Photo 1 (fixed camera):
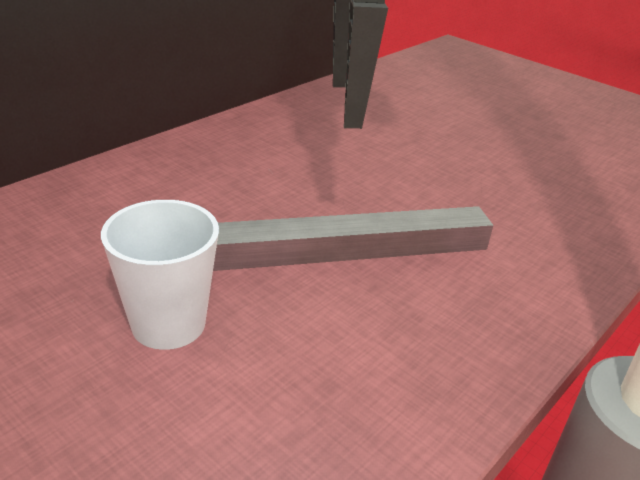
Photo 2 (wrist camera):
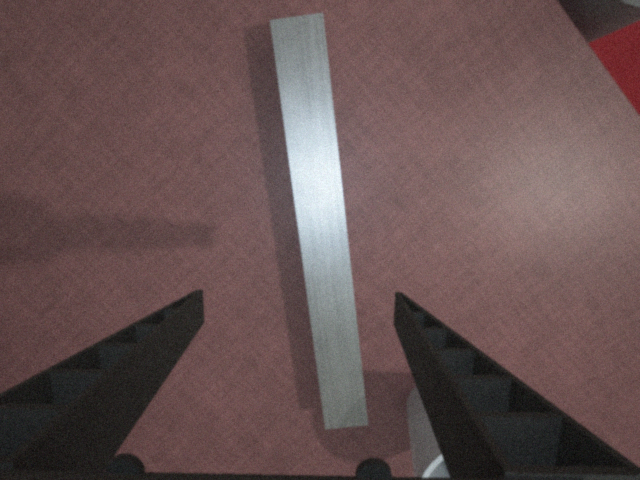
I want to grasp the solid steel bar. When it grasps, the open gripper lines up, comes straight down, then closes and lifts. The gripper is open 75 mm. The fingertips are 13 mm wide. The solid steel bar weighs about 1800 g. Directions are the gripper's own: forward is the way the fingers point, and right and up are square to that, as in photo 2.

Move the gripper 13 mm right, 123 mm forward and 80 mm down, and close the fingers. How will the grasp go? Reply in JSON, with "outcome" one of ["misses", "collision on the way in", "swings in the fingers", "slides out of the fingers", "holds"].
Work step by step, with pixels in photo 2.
Open fingertips: (277, 346) and (378, 348)
Their height above the table: 10 mm
Way in: clear.
The fingers overlap it by 17 mm from their tips.
Width at the pads: 33 mm
Once gripped, the pads press on it about 5° from head-on.
Weight: about 1800 g
Center of mass: (324, 239), 83 mm horizontally from the middle of where it's gripped
That's more twist than the pads can resist.
Answer: {"outcome": "swings in the fingers"}
